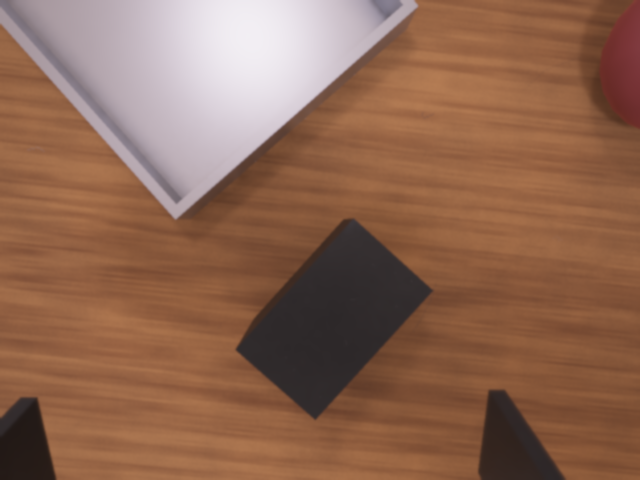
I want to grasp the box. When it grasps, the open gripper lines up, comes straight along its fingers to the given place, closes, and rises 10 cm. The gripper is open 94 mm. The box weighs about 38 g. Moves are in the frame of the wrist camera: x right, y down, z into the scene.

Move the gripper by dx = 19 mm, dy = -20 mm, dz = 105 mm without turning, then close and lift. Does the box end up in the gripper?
Yes

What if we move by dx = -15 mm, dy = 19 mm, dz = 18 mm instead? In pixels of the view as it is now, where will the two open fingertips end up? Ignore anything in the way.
(34, 477) and (397, 470)

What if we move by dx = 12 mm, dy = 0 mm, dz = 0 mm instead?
(105, 438) and (537, 430)
